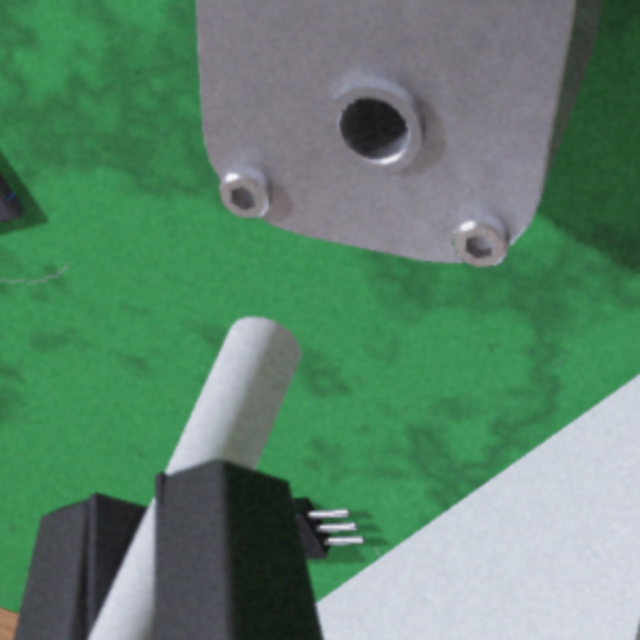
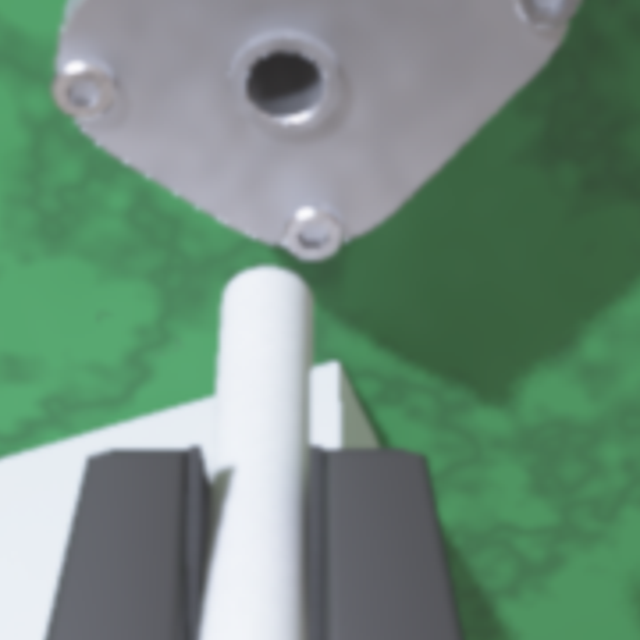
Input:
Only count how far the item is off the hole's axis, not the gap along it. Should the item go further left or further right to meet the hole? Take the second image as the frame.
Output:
right
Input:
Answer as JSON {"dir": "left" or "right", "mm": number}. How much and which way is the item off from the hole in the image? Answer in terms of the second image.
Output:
{"dir": "left", "mm": 1}
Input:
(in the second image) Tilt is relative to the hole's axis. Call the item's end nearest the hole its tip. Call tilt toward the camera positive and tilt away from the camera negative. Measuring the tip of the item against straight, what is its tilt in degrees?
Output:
+2°
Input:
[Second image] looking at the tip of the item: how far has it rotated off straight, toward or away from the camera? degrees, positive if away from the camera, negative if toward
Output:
-2°
